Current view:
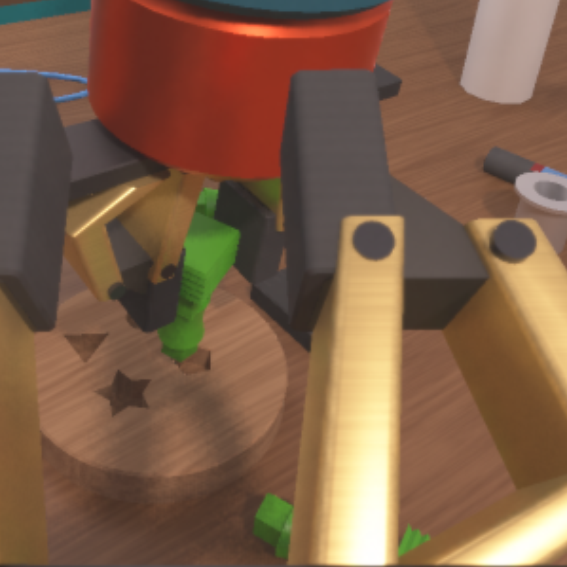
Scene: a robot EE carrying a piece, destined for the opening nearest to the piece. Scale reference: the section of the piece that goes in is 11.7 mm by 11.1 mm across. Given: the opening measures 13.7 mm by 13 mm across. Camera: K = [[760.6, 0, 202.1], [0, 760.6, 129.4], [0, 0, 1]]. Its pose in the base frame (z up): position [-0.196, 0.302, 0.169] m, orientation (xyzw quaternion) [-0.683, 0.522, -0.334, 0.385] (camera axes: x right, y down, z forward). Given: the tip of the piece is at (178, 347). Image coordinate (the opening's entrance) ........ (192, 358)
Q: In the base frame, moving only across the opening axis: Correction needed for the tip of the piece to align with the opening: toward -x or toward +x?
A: +x
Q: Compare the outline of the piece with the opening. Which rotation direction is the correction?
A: Clockwise
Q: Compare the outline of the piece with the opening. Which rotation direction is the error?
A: Counterclockwise
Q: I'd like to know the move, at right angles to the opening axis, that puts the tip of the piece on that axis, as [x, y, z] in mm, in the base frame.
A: [3.9, -4.2, 0.0]
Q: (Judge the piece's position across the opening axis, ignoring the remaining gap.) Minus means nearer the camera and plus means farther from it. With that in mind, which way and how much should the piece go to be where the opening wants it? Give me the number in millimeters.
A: +3.0 mm
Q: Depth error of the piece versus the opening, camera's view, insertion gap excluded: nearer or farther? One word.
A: nearer
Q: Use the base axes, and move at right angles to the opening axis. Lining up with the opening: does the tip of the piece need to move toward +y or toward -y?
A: -y
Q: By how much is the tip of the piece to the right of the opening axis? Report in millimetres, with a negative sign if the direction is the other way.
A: -4.9
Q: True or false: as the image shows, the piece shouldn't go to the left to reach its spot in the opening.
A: True
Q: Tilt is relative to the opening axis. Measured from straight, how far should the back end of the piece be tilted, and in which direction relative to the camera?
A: 5°, away from the camera
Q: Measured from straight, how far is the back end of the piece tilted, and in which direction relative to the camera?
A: 5°, toward the camera
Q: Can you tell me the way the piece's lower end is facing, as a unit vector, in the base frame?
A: [0.06, 0.09, -0.99]
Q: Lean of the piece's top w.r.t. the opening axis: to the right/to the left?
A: Right
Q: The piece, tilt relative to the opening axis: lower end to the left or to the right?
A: Left
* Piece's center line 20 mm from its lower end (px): (185, 304)
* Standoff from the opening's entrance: 7.4 mm
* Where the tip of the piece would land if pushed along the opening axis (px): (177, 364)
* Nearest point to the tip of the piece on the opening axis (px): (193, 342)
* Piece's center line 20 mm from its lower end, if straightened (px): (180, 300)
